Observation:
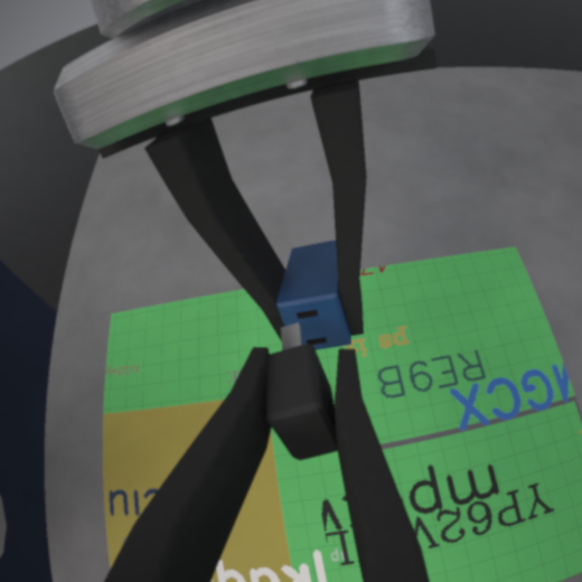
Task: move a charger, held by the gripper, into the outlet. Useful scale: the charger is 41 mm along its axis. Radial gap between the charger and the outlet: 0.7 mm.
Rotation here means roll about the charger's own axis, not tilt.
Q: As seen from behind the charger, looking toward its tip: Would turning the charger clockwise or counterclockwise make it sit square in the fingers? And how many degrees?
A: 12.9 degrees clockwise

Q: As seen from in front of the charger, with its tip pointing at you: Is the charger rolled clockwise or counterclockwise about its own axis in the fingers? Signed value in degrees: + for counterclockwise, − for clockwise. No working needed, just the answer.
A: -12.9

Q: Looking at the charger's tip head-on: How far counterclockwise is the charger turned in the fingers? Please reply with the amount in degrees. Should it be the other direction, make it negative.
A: -12.9
